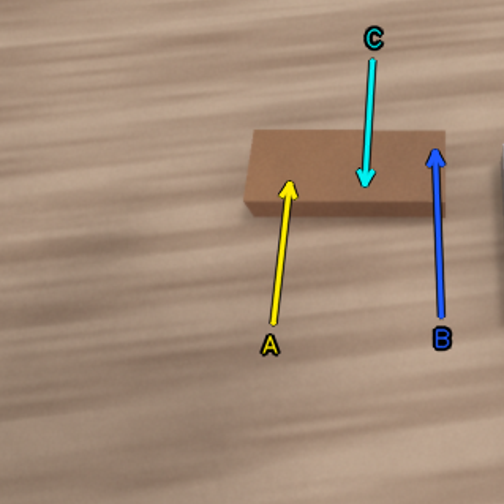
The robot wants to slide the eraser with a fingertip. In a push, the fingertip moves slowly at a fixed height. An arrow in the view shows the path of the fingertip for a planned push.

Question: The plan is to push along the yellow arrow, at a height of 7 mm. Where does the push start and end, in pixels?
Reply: From (273, 323) to (289, 183)

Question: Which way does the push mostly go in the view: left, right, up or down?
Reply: up

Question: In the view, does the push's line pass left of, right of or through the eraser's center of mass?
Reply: Left of it

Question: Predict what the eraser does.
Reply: It slides, and turns clockwise by about 15° (seen from above).
